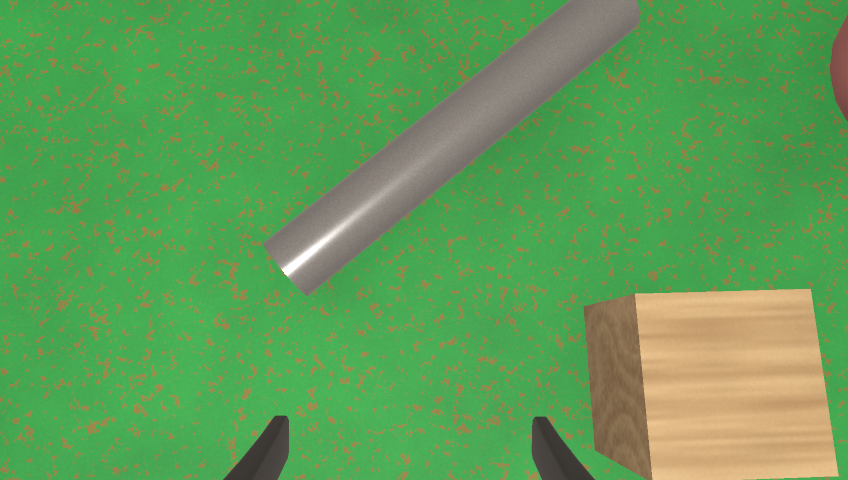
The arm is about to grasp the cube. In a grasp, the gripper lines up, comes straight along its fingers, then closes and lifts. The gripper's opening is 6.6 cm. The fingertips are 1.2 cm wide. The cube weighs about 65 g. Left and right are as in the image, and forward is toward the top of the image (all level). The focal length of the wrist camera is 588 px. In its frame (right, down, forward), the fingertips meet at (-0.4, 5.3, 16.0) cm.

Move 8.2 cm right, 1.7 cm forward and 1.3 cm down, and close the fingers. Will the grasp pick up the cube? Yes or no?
Yes

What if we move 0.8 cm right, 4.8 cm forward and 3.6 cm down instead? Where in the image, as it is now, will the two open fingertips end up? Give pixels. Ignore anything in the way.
(338, 275) and (528, 276)
